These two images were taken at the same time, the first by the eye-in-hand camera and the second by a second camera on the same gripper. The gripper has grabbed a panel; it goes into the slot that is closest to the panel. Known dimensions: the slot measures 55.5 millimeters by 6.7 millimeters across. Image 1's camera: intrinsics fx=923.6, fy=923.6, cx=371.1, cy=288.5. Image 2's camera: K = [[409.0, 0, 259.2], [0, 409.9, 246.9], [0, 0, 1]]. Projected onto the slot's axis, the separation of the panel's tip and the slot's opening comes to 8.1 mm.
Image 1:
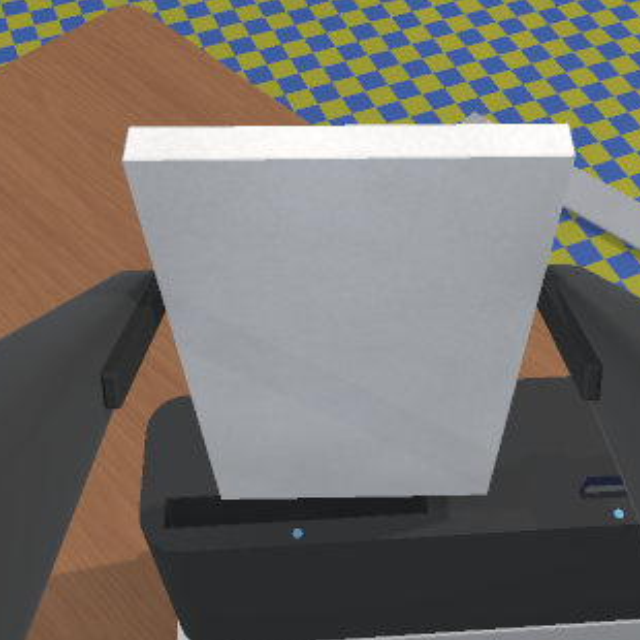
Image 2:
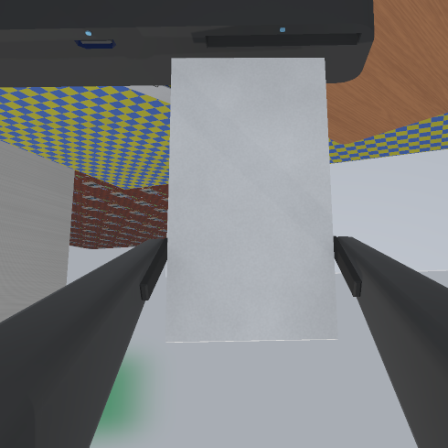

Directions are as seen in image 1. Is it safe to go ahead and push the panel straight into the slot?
Not yet. Roll the panel 3 degrees anticlockwise, as seen from its back end. Shift the panel 12.2 mm to the left. Then push it straight in.
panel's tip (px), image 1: (354, 484)
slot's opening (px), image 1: (296, 504)
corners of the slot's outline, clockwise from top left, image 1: (166, 498), (423, 483), (427, 511), (164, 527)
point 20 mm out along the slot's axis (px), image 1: (293, 461)
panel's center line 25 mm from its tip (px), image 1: (353, 427)
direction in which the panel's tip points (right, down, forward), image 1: [-0.01, 0.60, 0.80]
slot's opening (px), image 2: (282, 41)
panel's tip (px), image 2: (248, 62)
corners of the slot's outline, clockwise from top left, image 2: (205, 36), (360, 33), (356, 45), (207, 48)
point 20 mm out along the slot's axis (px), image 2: (282, 92)
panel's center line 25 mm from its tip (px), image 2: (249, 126)
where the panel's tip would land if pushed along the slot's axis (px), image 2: (248, 41)
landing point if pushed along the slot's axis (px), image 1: (353, 501)
